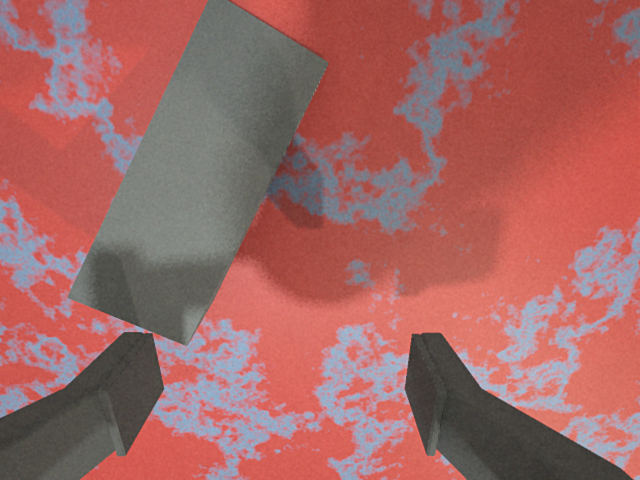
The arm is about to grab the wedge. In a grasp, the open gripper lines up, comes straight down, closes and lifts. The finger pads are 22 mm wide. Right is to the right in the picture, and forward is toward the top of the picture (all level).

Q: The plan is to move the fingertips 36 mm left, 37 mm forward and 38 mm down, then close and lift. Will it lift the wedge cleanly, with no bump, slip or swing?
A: Yes

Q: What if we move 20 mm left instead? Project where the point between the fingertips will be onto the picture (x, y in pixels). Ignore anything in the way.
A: (218, 361)

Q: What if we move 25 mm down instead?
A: (290, 315)
